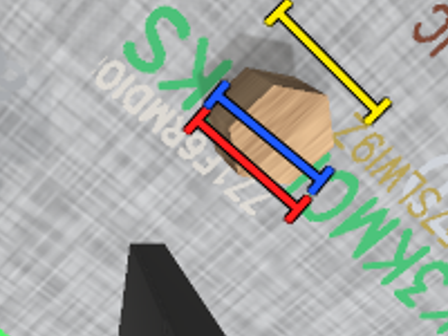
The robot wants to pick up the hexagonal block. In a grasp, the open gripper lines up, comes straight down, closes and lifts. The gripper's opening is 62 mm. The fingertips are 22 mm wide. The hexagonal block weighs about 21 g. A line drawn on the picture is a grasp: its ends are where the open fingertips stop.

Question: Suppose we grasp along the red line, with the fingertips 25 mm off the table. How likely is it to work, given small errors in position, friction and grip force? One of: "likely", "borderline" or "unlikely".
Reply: likely
